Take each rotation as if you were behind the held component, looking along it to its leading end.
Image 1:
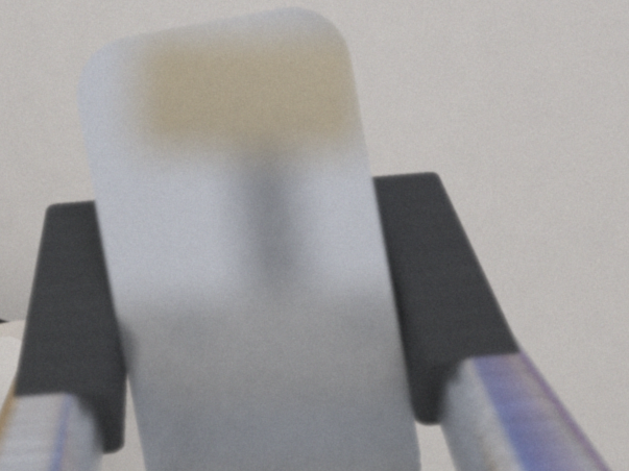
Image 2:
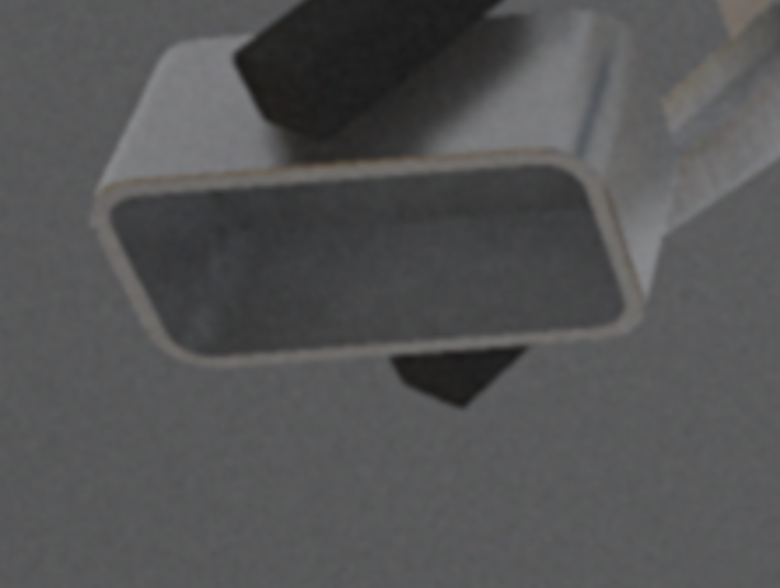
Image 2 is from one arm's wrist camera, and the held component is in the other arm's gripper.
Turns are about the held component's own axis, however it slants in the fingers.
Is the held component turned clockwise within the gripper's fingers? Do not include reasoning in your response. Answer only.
no
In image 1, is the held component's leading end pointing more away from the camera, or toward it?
away
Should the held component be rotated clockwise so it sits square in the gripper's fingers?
yes
